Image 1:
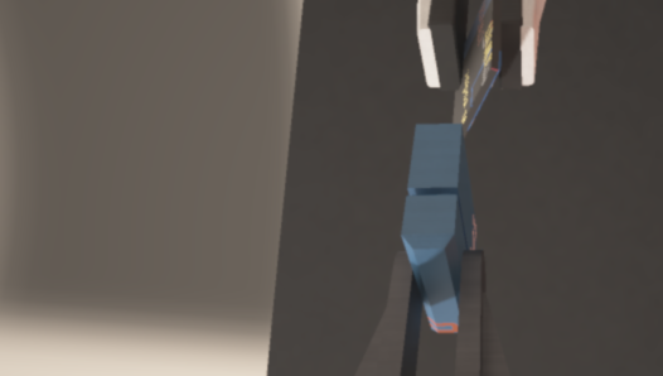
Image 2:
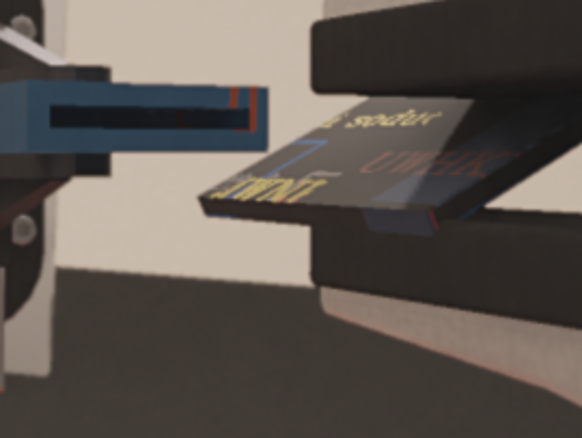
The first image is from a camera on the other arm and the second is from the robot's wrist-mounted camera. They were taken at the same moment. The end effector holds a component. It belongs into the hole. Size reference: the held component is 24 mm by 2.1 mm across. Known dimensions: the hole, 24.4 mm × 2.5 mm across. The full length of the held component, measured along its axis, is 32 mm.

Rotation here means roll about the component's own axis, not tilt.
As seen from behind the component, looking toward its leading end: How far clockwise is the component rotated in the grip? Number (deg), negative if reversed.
-26
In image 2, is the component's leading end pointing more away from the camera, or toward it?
away
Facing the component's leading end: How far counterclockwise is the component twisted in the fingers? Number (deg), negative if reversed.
-26
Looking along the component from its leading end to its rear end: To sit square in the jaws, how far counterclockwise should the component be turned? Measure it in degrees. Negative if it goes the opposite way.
26
